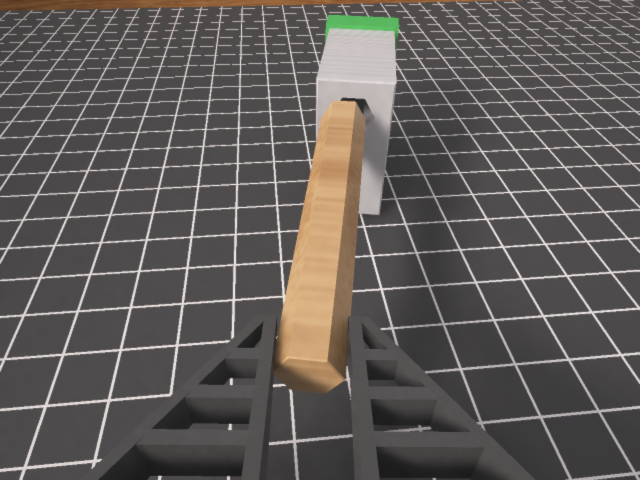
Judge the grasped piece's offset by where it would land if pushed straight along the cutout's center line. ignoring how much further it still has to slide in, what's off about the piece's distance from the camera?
it's too close
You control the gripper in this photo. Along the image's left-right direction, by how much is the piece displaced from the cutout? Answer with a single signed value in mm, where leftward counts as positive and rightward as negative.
+3 mm
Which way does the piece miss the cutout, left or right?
left
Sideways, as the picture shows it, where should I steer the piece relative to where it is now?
Further right
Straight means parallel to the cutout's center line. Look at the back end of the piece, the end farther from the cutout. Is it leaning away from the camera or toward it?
Away
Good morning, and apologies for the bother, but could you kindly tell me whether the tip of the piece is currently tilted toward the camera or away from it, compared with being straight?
Toward
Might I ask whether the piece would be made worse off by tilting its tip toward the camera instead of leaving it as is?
Yes
